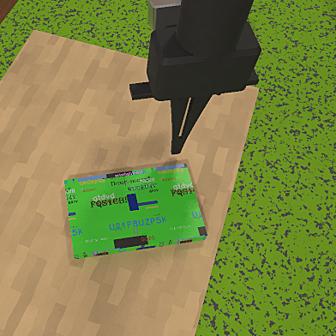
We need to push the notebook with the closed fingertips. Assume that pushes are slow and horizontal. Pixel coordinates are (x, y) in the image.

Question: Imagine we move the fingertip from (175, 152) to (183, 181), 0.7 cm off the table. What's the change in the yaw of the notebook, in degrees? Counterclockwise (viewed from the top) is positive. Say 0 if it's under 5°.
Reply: -11
